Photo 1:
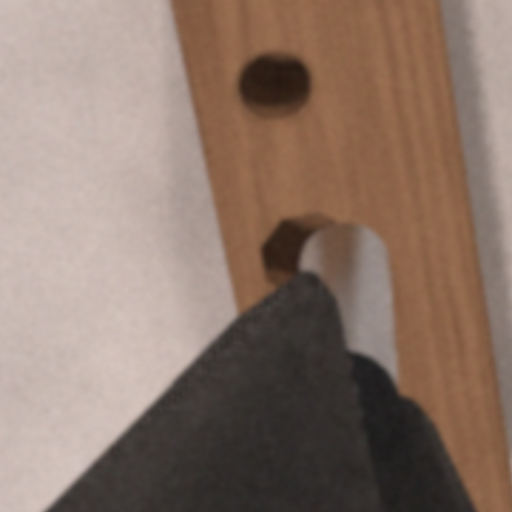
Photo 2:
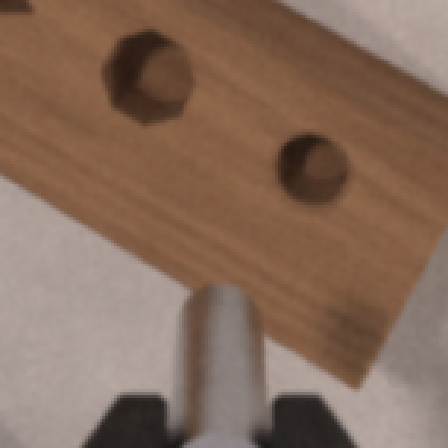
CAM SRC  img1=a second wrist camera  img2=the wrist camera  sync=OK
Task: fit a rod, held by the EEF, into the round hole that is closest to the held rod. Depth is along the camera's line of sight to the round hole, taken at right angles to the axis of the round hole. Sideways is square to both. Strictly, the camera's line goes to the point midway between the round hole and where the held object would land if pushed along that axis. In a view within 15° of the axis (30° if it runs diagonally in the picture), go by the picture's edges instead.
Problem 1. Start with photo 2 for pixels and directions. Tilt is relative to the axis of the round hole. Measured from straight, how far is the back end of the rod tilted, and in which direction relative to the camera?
5°, toward the camera
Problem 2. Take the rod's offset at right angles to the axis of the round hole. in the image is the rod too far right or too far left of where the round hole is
too far left
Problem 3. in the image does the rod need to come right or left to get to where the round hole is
right
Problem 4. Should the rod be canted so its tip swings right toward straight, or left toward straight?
Right
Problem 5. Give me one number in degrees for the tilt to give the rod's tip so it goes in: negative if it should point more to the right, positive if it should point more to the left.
-10°
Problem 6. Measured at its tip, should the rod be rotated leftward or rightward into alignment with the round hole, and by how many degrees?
Rightward, 10°
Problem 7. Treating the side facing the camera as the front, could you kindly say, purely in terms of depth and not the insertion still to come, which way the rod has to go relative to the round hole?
Toward the front
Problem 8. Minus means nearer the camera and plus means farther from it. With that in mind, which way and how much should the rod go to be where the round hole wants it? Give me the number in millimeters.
-3.8 mm
